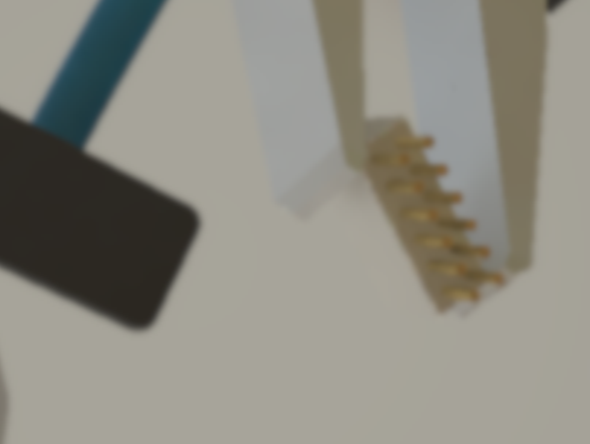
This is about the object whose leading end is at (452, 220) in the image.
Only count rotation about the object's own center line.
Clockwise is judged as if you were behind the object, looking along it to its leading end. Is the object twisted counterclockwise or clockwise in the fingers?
counterclockwise
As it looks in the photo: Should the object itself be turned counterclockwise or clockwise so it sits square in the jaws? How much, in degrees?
30° counterclockwise
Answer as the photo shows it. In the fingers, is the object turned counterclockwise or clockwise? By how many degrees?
30° clockwise
